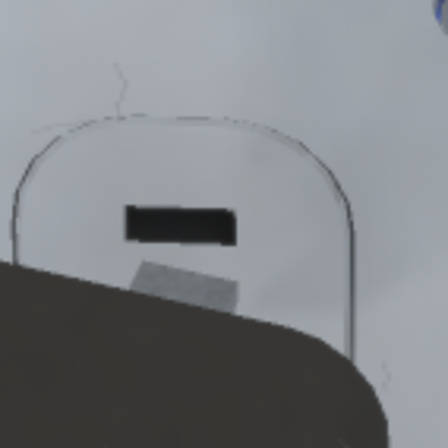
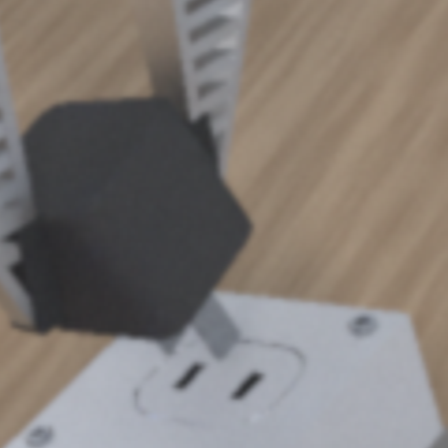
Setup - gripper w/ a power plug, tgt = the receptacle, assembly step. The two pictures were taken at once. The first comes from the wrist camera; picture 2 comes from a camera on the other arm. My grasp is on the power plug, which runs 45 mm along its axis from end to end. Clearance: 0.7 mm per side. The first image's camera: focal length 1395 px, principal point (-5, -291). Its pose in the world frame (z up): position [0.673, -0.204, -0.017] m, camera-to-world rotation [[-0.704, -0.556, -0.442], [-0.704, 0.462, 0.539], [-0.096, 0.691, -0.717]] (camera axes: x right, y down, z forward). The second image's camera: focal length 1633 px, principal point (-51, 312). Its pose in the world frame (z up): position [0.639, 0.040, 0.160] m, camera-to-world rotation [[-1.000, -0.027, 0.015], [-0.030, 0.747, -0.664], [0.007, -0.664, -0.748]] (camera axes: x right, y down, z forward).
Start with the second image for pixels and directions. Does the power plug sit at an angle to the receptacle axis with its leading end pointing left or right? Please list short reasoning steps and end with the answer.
Leading end at (203, 345)
30 mm back along its center line: (113, 223)
If it were straight, that would be at (149, 198)
The difference has a component of 42.1 px left
At about 6.15 px/mm, that's 42.1 / 6.15 = 6.8 mm
Its rear end leans asin(6.8 / 30) = 13° that way, so its leading end points right
So: right

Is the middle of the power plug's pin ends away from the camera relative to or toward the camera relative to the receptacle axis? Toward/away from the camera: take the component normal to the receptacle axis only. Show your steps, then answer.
The second image: leading end at (203, 345), receptacle at (217, 380)
The first image: leading end at (187, 367), receptacle at (182, 304)
Let g be the gap along the axis, d the offset away from the second image's camera, and s the offset to the right in the second image
s ≈ -0.2 mm
In the second image it looks 6.6 mm out along the axis: 0.85 g + 0.53 d = 6.6
In the first image it looks 3.8 mm out along the axis: 0.61 g - 0.59 d + 0.53 s = 3.8
Solving: g = 7.2 mm, d = 0.9 mm
So: away

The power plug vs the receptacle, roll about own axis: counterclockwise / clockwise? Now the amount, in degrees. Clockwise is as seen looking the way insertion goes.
clockwise, 3°

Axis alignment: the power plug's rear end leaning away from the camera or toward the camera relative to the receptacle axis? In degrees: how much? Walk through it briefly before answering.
If it were straight, the power plug would be seen about 59° from end-on
It's seen about 55° from end-on
Its rear end leans 59 - 55 = 4° toward the camera, so its leading end points away from the camera
So: toward, 4°
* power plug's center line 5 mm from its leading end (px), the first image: (168, 414)
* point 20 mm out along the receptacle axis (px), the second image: (183, 286)
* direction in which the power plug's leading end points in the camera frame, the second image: [0.56, 0.68, 0.47]
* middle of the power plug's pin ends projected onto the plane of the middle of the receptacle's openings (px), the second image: (215, 378)
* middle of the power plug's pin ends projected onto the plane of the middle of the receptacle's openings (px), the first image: (187, 295)
